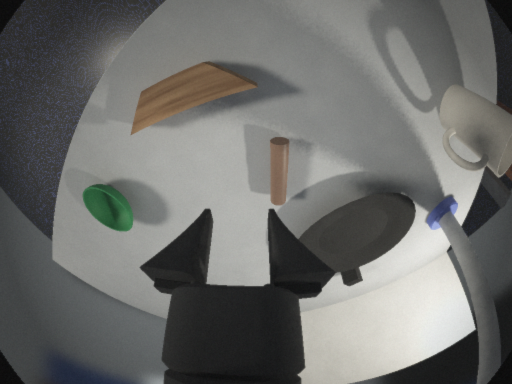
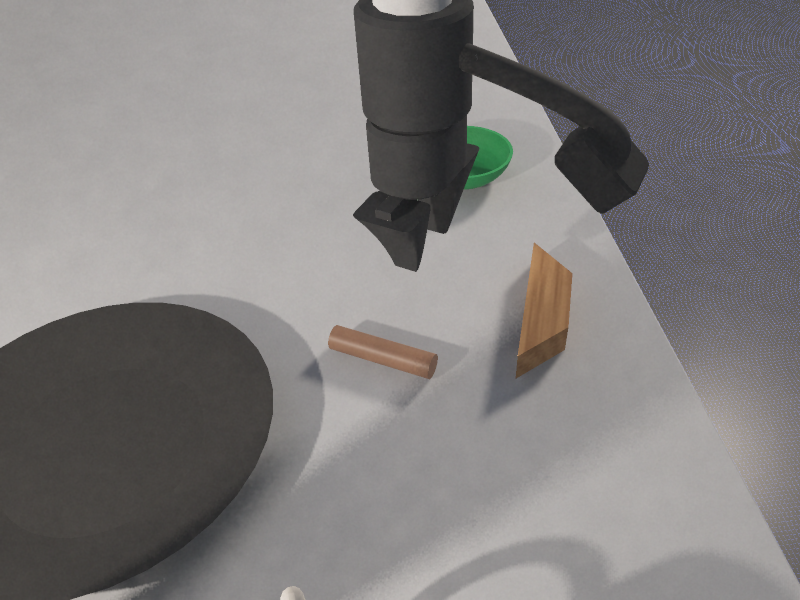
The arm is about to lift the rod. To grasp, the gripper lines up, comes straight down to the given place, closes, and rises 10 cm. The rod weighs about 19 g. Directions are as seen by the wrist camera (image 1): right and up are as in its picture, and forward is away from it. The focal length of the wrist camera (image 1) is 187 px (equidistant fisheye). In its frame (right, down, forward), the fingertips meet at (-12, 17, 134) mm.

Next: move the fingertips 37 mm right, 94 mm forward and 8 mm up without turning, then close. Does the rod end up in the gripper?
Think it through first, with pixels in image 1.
Open fingertips: (259, 199) and (292, 199)
Their height above the table: 6 mm
Way in: clear.
The fingers overlap it by 12 mm from their tips.
Width at the pads: 17 mm
Once gripped, the pads press on it head-on.
Weight: about 19 g
Center of mass: (279, 173), 38 mm horizontally from the middle of where it's gripped
The pads can hold that.
Answer: Yes.
